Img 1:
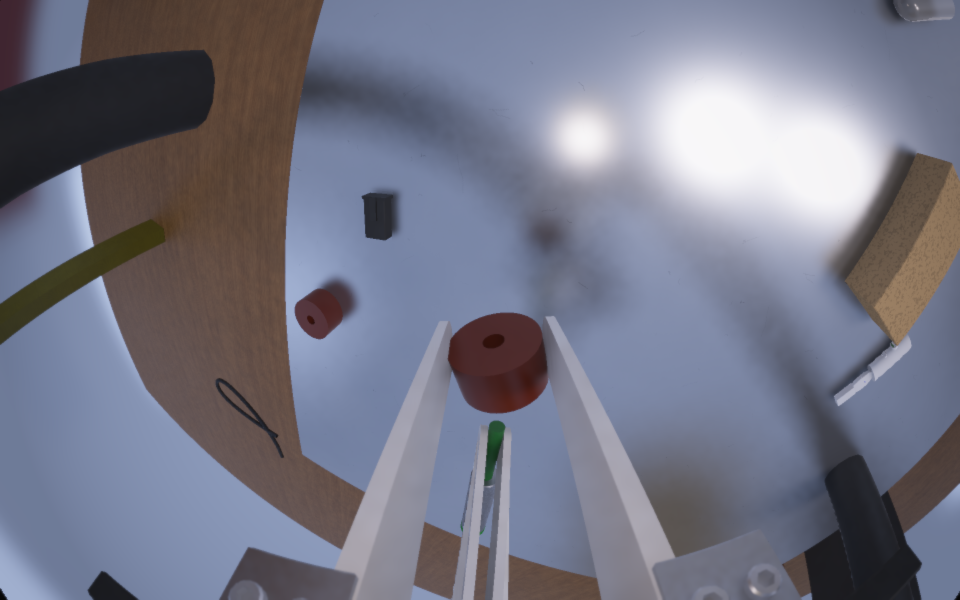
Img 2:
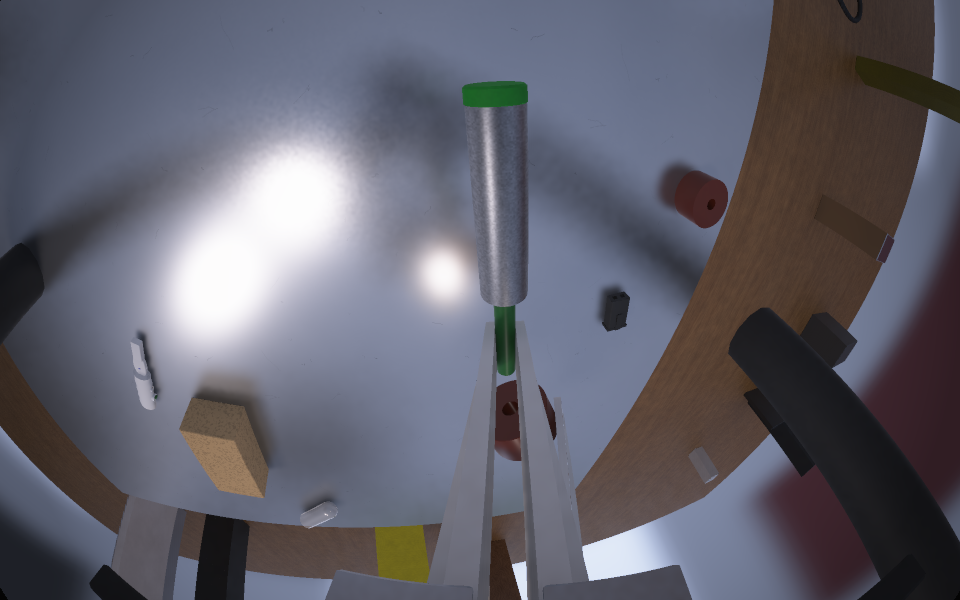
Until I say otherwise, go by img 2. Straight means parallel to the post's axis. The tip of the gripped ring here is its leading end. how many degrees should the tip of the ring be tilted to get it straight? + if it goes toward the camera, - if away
+6°
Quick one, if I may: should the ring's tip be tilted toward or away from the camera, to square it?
Toward
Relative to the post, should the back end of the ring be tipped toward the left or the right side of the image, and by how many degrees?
Toward the left side, 21 degrees
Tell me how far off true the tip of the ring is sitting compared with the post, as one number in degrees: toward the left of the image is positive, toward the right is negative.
21°
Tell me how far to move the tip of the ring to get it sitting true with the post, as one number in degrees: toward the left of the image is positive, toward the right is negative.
-21°
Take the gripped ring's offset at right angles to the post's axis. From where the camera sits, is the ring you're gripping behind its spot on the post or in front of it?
In front
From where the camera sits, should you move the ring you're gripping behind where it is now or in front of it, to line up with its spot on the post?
Behind
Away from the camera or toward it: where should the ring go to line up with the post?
Away from it
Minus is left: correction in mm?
-1 mm
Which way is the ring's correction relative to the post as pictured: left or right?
Left
